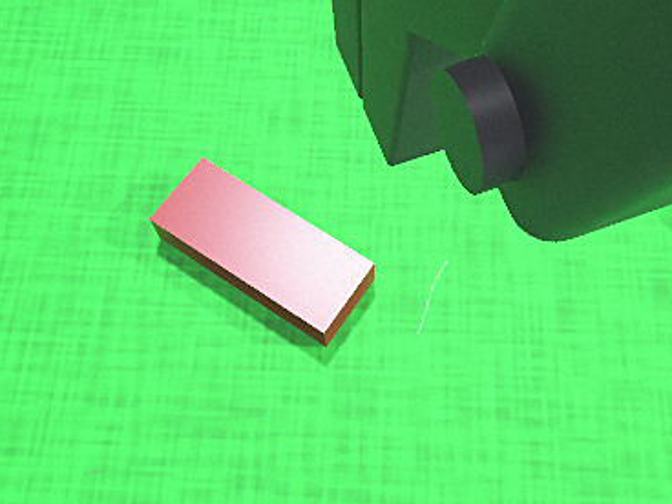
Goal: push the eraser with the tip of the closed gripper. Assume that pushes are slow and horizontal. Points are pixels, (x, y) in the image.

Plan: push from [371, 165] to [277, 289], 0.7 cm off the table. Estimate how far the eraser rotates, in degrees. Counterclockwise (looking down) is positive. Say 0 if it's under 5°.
-41
